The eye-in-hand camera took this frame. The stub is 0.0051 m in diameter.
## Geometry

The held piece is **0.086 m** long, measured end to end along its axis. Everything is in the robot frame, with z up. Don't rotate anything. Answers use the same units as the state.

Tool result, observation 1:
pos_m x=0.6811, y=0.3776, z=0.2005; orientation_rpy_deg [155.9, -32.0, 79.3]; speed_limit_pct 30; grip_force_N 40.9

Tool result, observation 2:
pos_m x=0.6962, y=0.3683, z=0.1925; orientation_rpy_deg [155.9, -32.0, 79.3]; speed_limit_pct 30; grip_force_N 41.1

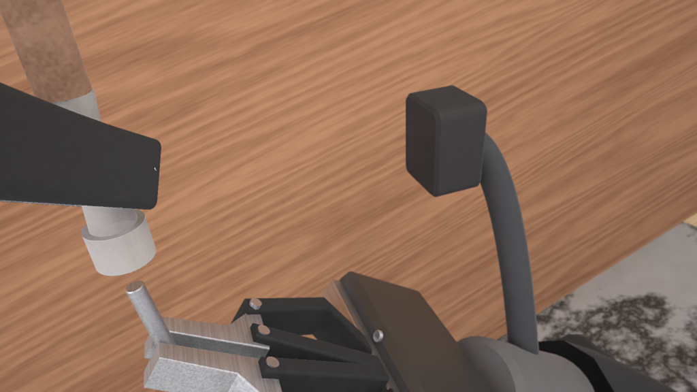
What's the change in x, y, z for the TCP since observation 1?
x=0.0151, y=-0.0093, z=-0.0080
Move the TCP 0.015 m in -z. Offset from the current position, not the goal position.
x=0.0000, y=0.0000, z=-0.0150
